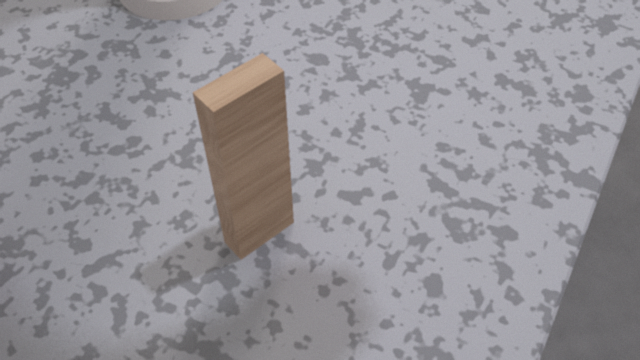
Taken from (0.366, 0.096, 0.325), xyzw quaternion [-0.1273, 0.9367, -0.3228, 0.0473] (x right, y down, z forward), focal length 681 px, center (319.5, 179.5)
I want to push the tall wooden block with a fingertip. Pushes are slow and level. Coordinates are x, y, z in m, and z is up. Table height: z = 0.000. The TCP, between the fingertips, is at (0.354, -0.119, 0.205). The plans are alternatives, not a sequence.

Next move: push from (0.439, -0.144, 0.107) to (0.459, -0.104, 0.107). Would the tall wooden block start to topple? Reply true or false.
true

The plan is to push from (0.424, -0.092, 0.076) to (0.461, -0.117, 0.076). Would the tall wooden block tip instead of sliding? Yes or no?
Yes
